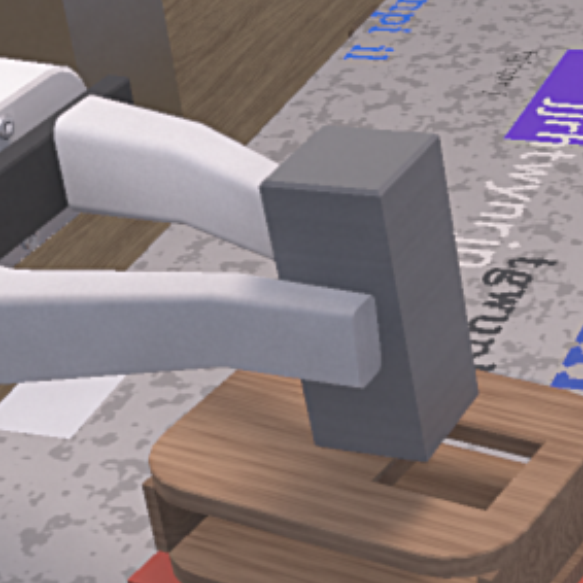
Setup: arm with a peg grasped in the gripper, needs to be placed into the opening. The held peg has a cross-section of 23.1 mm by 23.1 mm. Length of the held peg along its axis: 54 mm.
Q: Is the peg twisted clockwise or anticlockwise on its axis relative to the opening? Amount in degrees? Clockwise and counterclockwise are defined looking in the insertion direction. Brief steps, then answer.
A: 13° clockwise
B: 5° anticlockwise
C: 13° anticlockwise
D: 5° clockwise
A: Across its bottom, its midline runs from (347,416) to (450,430)
Matched to the opening, that would run from (350,413) to (448,432)
So it's rolled about 5° anticlockwise
=> B
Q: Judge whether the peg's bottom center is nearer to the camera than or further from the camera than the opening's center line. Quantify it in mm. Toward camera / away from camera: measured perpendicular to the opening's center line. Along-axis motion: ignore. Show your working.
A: Bottom at (398,423), opening at (460,460)
Gap along the axis ≈ 8.8 mm
Pushed straight in, it lands at (403,462)
Its miss has a component of 5.2 px further from the camera
Scale that way ≈ 2.98 px/mm
Offset = 5.2 / 2.98 = 1.7 mm
=> 1.7 mm further
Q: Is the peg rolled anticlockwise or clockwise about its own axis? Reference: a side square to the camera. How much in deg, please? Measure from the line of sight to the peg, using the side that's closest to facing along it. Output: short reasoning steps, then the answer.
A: Across its bottom, its midline runs from (347,416) to (450,430)
Square to the camera, that would run from (341,433) to (455,412)
So it's rolled about 32° clockwise
=> 32° clockwise
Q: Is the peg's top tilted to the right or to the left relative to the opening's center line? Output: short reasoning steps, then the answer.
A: Bottom at (398,423)
50 mm back along its center line: (353,179)
If it were straight, that would be at (367,179)
The difference has a component of 14.3 px to the left
At about 5.85 px/mm, that's 14.3 / 5.85 = 2.4 mm
Its top leans asin(2.4 / 50) = 3° that way, so its bottom points to the right
=> Left
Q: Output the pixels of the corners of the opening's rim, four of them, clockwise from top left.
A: (437,416), (543,441), (485,508), (375,480)
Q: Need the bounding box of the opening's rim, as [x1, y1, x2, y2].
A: [375, 416, 543, 508]
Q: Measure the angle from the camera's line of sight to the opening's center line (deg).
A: 56
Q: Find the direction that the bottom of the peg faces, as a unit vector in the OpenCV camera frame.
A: [0.11, 0.81, 0.58]
